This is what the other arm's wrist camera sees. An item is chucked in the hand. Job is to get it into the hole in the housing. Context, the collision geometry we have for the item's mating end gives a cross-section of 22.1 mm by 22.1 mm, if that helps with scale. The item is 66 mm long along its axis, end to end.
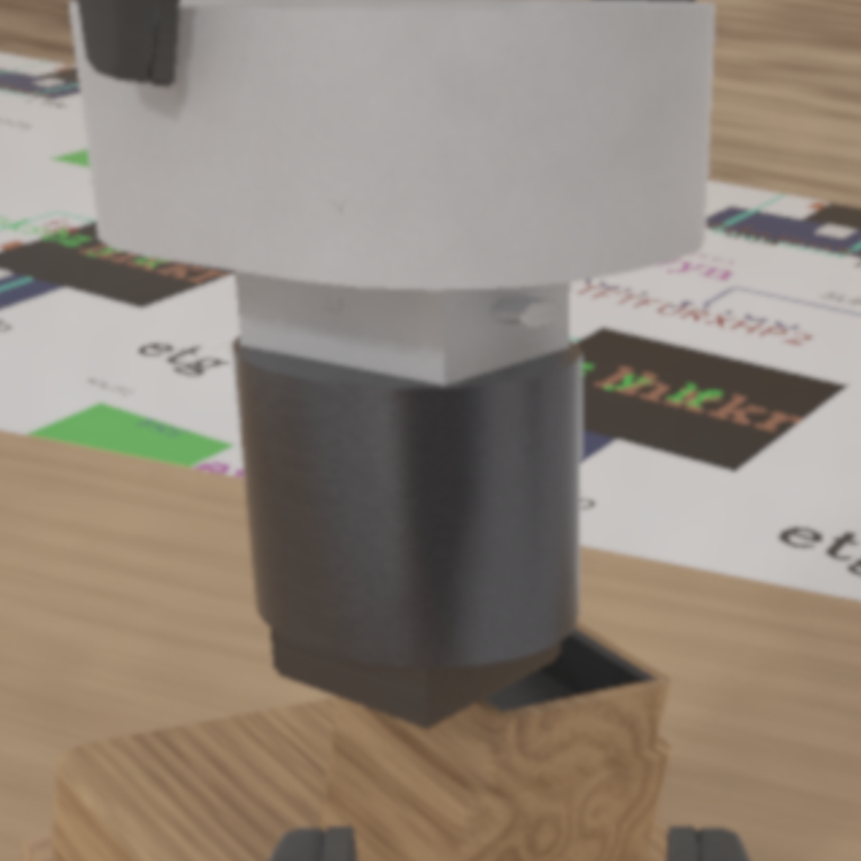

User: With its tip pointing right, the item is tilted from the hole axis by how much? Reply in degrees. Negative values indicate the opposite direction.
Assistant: 10.3
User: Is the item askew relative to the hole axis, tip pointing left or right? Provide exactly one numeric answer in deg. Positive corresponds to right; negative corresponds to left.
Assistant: 10.3
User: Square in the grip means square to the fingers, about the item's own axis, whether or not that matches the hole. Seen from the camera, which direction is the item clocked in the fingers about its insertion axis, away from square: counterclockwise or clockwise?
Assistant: counterclockwise
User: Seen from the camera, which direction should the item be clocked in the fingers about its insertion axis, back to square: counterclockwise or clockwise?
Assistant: clockwise
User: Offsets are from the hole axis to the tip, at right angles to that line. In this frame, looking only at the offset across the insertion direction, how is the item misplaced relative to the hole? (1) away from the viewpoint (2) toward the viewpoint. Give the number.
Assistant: 2
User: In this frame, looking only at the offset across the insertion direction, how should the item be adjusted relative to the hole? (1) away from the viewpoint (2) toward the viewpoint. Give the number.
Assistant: 1
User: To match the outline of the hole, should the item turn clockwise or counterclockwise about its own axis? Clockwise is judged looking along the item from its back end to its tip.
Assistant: Clockwise
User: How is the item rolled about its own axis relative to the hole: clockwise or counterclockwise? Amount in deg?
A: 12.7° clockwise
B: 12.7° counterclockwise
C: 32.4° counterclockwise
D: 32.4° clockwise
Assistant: B
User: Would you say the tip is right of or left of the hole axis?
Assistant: Left
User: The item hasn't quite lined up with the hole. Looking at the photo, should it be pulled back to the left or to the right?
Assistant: It should be pulled back to the right.
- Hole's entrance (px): (518, 651)
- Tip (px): (418, 668)
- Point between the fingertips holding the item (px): (395, 109)
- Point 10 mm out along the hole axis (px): (532, 574)
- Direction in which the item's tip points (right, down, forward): [0.00, 0.90, 0.43]
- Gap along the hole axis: 2.7 mm
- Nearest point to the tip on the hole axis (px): (521, 630)
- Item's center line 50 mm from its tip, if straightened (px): (492, 200)
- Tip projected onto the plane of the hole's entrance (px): (415, 691)
